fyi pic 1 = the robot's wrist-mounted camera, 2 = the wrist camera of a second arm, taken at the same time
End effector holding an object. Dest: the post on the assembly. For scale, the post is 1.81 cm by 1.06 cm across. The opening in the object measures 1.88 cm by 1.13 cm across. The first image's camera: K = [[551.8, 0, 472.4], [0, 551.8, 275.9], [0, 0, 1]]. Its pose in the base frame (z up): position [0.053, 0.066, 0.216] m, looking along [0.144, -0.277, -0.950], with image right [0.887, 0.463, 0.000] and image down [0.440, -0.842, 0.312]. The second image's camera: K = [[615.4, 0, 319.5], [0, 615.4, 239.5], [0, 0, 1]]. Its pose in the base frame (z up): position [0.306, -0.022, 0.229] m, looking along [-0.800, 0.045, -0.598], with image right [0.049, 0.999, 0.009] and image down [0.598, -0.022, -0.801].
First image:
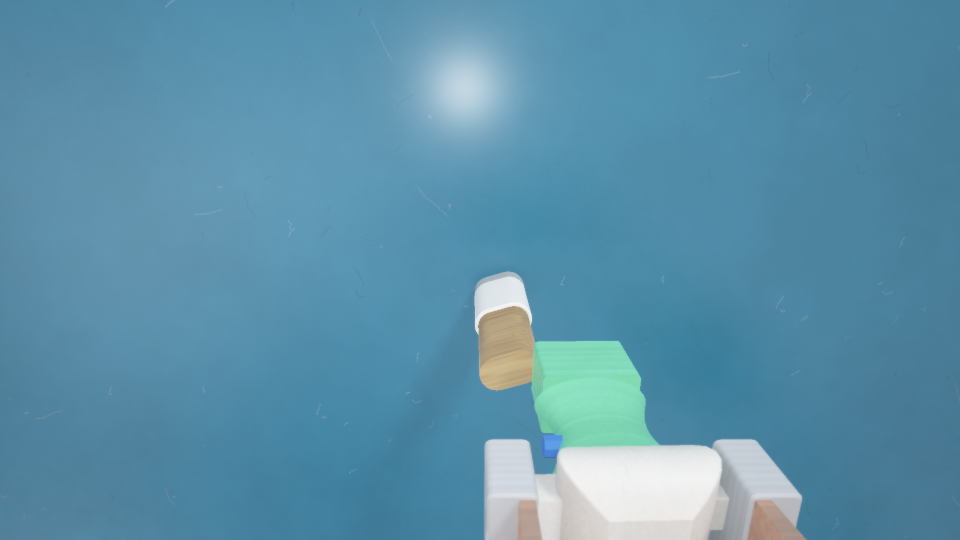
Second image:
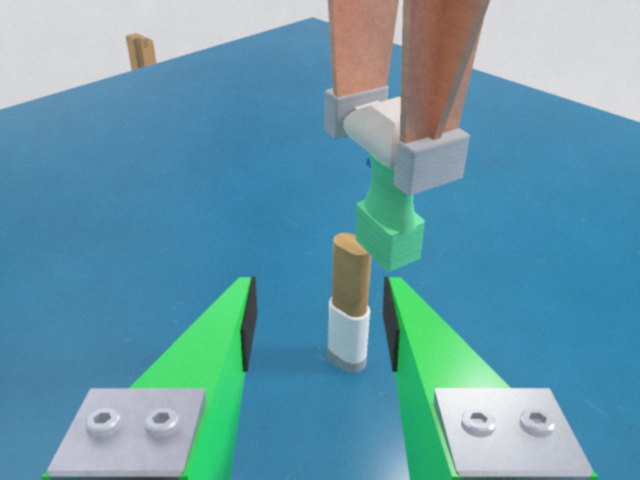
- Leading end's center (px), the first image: (575, 366)
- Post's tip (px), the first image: (509, 370)
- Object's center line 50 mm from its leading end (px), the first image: (627, 498)
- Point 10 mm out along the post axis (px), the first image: (512, 388)
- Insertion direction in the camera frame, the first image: [0.00, -0.31, 0.95]
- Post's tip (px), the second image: (352, 243)
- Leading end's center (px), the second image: (387, 248)
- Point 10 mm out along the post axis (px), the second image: (353, 224)
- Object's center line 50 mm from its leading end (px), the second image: (395, 139)
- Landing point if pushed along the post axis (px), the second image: (385, 262)
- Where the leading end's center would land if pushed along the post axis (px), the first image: (570, 355)
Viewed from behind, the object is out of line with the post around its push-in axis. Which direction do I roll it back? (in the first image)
Counterclockwise
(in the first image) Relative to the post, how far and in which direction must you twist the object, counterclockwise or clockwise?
Twist it 17° counterclockwise.
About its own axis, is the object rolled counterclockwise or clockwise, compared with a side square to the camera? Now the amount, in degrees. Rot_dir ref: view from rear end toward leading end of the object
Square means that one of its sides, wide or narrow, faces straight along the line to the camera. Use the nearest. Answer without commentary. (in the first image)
Clockwise, 22°
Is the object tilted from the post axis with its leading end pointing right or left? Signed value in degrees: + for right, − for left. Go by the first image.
-1
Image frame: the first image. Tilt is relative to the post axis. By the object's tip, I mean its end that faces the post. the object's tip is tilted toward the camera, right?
yes
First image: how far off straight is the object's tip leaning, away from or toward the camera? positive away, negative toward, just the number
-3°
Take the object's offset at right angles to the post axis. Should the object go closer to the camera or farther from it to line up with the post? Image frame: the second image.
Farther
